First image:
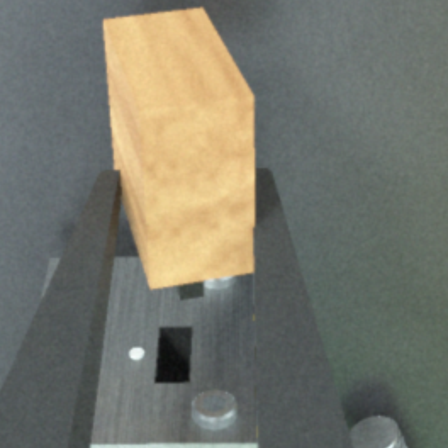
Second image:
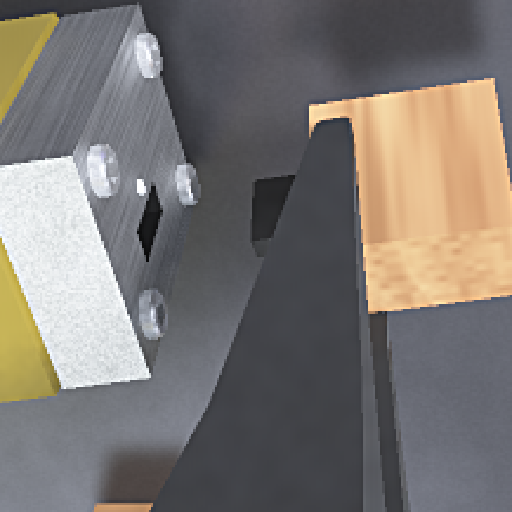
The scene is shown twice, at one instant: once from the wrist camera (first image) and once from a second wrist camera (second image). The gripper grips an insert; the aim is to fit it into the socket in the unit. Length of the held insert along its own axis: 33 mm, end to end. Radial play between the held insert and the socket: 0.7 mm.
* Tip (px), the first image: (183, 276)
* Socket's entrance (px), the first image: (174, 354)
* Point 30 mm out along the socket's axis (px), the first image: (164, 173)
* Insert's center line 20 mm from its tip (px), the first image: (177, 149)
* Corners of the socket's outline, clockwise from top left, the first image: (159, 326), (192, 326), (189, 383), (154, 383)
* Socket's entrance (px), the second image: (150, 221)
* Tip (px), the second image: (255, 218)
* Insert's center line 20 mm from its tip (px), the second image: (406, 197)
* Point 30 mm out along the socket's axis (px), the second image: (376, 188)
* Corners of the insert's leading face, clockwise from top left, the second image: (253, 182), (259, 198), (256, 256), (250, 240)
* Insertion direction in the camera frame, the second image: [-0.99, 0.14, 0.10]
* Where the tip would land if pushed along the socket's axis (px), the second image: (154, 233)
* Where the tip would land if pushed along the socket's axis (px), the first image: (187, 354)

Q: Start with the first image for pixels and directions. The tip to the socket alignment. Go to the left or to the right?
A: Left

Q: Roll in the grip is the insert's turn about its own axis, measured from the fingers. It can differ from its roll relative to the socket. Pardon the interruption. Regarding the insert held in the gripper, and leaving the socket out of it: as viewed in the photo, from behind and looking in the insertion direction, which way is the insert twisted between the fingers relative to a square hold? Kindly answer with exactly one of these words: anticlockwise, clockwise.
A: anticlockwise

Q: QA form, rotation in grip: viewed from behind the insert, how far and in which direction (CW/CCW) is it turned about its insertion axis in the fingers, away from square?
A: 14° CCW

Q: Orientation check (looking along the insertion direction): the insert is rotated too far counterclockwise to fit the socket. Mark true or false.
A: True

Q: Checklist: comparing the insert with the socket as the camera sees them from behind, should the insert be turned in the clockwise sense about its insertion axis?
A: Yes
